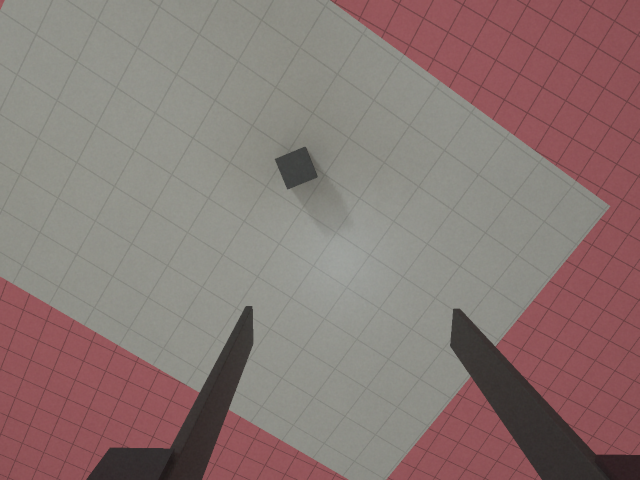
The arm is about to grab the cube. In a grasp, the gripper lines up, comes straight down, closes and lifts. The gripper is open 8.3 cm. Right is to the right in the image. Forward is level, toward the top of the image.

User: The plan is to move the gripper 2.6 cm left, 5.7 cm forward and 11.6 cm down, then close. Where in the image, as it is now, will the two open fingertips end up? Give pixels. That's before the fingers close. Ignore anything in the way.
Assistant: (241, 177) and (363, 178)

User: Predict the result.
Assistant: It's held firmly, and lifts cleanly.

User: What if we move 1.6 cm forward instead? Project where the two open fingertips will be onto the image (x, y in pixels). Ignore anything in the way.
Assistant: (252, 287) and (453, 290)

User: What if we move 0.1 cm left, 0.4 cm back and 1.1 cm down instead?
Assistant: (256, 323) and (440, 325)
